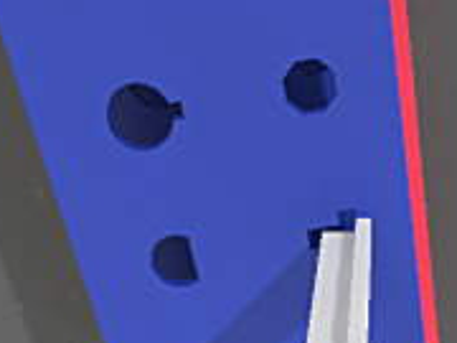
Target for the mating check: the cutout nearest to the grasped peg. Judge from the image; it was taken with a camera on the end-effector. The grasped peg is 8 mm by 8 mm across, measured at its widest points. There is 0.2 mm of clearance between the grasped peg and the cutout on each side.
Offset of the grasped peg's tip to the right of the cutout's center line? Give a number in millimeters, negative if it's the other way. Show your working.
Tip at (346, 240), cutout at (333, 237)
Gap along the axis ≈ 0.4 mm
Pushed straight in, it lands at (346, 239)
Its miss has a component of 13.2 px to the right
Scale that way ≈ 5.96 px/mm
Offset = 13.2 / 5.96 = 2.2 mm
Final answer: 2.2
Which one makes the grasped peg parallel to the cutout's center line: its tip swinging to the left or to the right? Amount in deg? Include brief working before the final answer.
Tip at (346, 240)
30 mm back along its center line: (339, 325)
If it were straight, that would be at (350, 328)
The difference has a component of 11.5 px to the left
At about 6.95 px/mm, that's 11.5 / 6.95 = 1.7 mm
Its back end leans asin(1.7 / 30) = 3° that way, so its tip points to the right
Final answer: 3 degrees left
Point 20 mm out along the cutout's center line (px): (334, 292)
